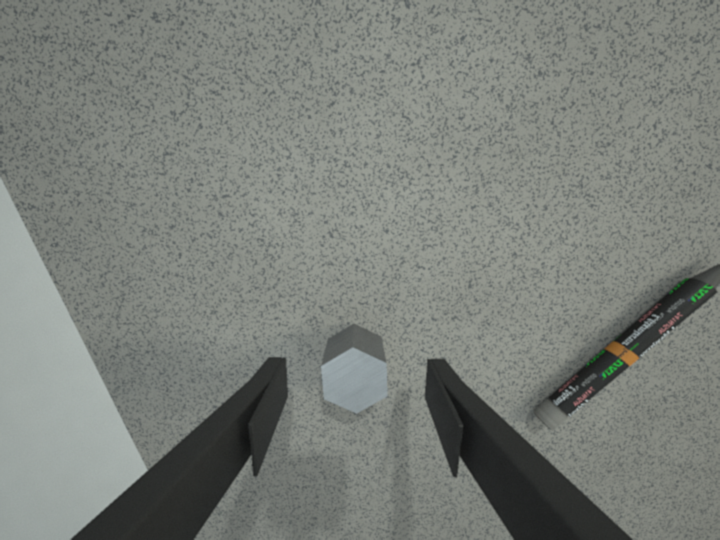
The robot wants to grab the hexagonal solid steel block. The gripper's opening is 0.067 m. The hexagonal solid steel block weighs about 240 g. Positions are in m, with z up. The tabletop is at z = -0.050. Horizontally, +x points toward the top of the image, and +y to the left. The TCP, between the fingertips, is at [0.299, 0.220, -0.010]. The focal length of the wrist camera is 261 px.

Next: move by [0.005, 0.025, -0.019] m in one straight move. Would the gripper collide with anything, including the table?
Yes.

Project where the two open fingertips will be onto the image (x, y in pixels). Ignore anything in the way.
[250, 347] and [372, 348]

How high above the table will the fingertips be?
0.022 m

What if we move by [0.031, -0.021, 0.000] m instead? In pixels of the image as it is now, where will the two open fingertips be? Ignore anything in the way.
[328, 317] and [473, 318]

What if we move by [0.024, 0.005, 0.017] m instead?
[259, 349] and [426, 351]

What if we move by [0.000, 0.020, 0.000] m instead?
[245, 377] and [384, 378]

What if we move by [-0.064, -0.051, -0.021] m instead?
[385, 449] and [494, 449]

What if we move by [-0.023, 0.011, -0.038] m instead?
[288, 373] and [392, 374]

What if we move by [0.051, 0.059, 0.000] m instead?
[146, 275] and [298, 276]
